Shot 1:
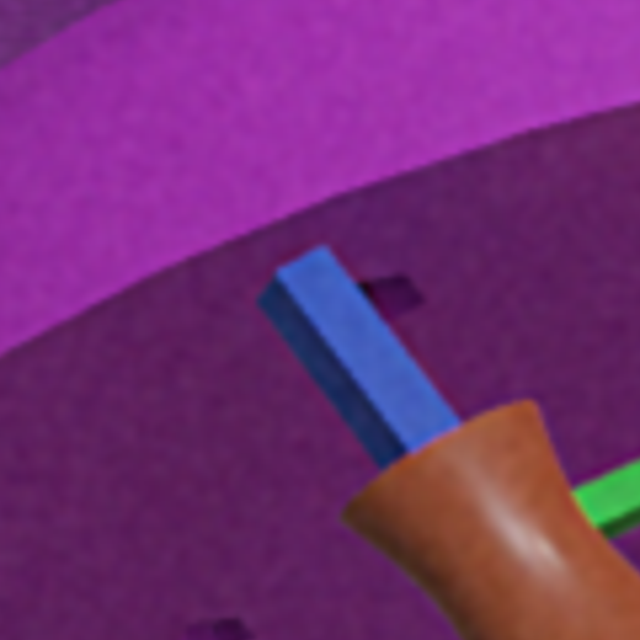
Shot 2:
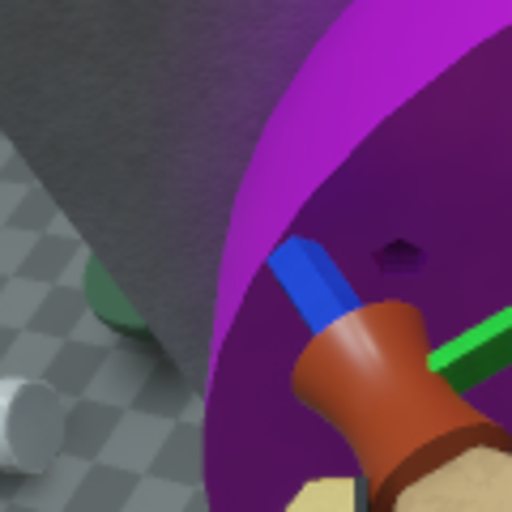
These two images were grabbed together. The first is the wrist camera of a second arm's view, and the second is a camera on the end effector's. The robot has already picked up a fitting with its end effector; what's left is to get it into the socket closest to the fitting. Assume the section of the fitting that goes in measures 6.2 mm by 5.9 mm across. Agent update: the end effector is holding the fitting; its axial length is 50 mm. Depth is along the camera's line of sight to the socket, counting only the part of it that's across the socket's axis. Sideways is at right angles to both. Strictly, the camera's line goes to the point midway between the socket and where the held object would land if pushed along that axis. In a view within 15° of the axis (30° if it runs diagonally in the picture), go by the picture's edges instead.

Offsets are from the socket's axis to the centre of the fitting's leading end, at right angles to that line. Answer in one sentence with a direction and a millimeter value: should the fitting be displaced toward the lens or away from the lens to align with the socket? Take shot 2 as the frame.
It should be displaced 4.1 mm away from the lens.
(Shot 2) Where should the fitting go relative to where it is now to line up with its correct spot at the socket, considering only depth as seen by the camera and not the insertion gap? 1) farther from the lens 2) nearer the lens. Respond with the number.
1
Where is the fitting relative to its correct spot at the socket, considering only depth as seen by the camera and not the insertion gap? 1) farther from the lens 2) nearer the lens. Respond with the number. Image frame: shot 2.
2
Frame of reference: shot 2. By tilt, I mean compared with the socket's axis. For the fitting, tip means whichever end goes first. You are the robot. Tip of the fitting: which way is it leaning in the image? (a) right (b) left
b
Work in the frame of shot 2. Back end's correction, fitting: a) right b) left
b
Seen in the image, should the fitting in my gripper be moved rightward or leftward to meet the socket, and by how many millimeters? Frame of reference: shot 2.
Rightward, 11.7 mm
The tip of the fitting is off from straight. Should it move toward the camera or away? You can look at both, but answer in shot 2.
toward
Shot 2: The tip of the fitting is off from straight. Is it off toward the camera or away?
away
